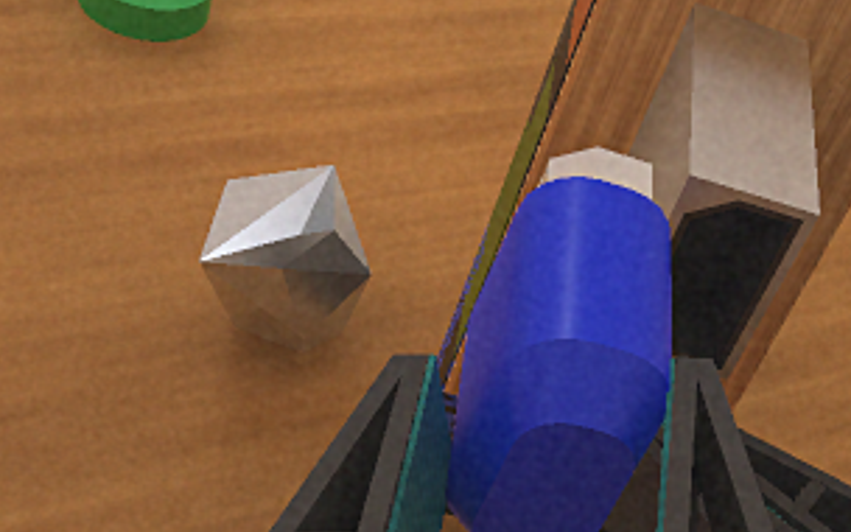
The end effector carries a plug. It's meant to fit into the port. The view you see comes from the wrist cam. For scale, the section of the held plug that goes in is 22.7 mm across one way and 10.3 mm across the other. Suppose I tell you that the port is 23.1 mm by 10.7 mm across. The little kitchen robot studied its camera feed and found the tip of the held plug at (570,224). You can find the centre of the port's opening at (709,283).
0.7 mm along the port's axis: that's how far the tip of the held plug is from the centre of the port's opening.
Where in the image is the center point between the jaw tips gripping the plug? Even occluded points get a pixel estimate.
(558,412)
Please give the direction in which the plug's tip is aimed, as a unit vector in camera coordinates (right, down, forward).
[-0.02, -0.66, 0.75]
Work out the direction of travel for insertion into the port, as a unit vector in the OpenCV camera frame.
[0.01, -0.65, 0.76]
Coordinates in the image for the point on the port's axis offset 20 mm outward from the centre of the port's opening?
(708,411)
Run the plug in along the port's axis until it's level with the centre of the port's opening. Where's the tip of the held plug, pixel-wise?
(571,220)
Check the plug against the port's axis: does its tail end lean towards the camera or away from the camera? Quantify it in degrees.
0°
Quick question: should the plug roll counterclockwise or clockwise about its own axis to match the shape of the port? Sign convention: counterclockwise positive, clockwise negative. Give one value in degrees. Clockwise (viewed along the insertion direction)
2
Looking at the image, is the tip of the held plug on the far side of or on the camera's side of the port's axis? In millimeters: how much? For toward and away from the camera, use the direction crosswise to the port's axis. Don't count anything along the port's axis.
8.0 mm to the camera's side
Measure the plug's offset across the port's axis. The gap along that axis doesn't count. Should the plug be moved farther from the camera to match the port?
Yes
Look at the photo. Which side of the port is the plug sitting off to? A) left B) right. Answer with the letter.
A
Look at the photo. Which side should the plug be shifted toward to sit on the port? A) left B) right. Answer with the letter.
B
